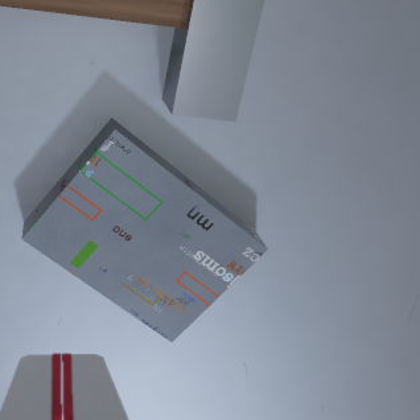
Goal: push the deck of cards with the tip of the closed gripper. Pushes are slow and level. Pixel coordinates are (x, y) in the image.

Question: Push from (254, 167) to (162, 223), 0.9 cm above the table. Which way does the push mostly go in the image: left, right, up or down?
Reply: left

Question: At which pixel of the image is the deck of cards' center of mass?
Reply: (143, 235)

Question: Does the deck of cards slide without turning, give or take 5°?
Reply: Yes
